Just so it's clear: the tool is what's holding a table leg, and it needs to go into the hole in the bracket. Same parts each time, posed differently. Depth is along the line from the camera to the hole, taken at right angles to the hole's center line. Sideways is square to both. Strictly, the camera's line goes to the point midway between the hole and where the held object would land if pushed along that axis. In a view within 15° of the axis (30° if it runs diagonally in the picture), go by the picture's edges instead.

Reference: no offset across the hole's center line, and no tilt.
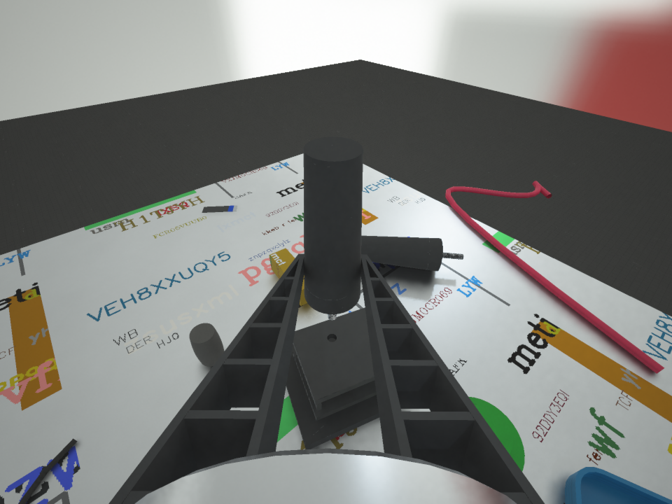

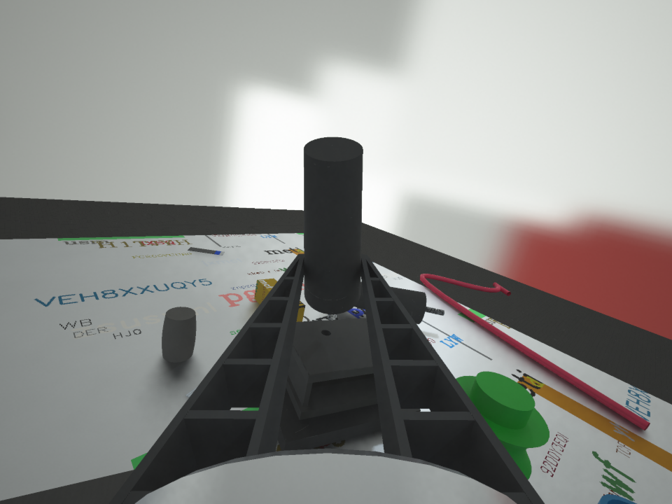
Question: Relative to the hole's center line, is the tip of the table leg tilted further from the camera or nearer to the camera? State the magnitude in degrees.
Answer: Further, 26°
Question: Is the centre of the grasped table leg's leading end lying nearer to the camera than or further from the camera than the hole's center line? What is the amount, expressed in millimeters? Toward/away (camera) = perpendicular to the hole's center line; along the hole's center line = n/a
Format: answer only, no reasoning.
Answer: Further, 2 mm
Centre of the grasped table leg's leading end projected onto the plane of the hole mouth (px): [328, 331]
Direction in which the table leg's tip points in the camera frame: [-0.01, 0.75, 0.66]
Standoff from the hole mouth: 11 mm

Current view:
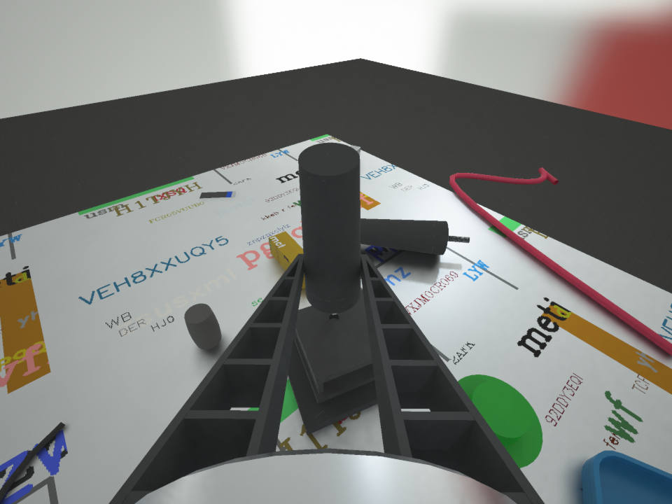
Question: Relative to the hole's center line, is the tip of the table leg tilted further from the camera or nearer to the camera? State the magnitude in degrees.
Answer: Further, 6°
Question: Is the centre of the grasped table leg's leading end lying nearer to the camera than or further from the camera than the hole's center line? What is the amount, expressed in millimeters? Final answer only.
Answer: Further, 2 mm
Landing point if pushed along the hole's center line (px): [333, 314]
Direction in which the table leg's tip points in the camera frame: [0.01, 0.68, 0.74]
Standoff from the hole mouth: 4 mm

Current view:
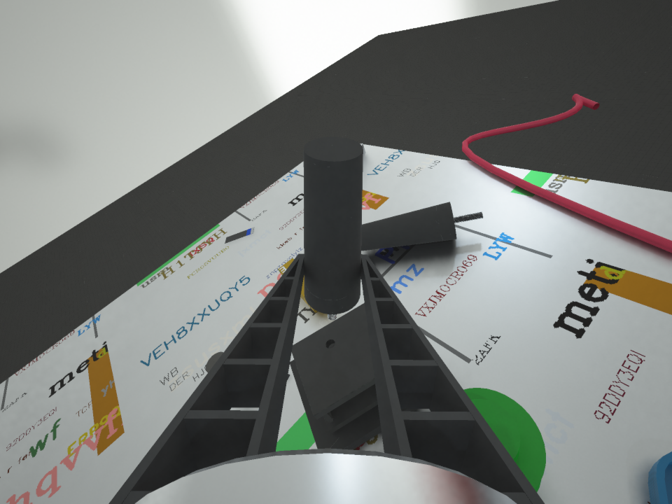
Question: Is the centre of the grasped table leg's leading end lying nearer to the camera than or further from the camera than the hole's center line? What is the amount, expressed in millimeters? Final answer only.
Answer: Further, 6 mm
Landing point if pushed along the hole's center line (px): [339, 328]
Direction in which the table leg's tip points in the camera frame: [-0.01, 0.75, 0.66]
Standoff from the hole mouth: 13 mm

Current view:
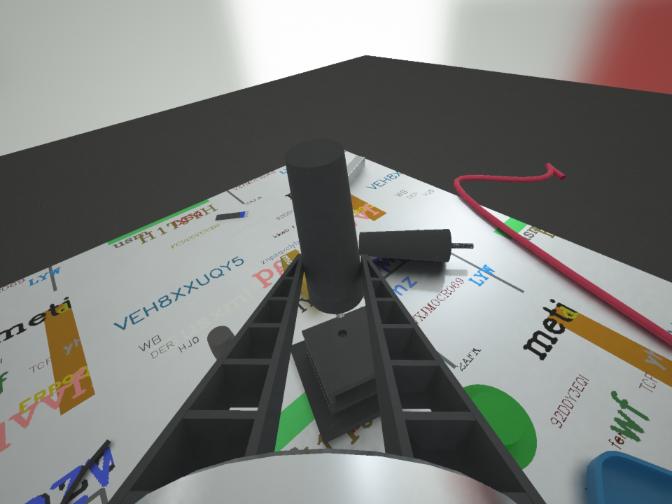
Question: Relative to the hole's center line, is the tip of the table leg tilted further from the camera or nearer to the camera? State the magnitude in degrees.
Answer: Further, 2°
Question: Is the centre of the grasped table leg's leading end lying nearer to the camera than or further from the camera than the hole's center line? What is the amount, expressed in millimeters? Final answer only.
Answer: Nearer, 3 mm
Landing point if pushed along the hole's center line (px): [342, 337]
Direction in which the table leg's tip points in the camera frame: [0.10, 0.72, 0.68]
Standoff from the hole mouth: 25 mm

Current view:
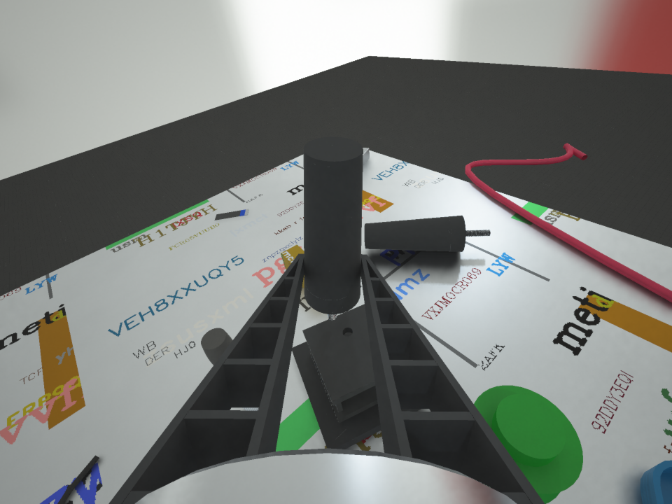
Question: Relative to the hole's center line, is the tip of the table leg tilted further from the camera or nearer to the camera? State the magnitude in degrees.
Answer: Further, 2°
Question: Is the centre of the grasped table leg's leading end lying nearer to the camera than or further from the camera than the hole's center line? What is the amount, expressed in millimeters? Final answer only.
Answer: Further, 9 mm
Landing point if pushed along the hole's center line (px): [333, 322]
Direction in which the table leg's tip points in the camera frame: [-0.01, 0.75, 0.66]
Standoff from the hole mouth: 7 mm

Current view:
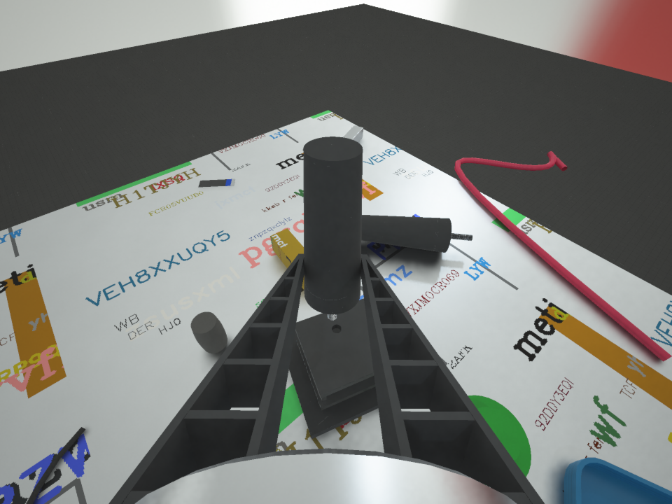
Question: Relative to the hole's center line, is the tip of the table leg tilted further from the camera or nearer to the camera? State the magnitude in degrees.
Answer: Nearer, 7°
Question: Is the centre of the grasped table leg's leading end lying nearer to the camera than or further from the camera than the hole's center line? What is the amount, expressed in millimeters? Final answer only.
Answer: 0 mm
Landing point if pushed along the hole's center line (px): [332, 328]
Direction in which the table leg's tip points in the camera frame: [-0.01, 0.75, 0.66]
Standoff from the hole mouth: 15 mm

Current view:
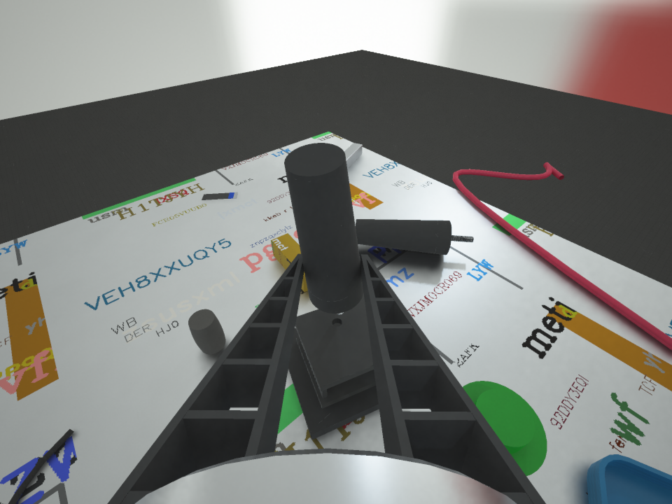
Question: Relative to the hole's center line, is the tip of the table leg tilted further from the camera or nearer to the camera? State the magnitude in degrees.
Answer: Further, 5°
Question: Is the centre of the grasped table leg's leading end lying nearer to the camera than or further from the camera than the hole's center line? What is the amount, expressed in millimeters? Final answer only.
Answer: Further, 4 mm
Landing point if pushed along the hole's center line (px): [339, 317]
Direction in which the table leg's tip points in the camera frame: [0.10, 0.68, 0.73]
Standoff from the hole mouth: 7 mm
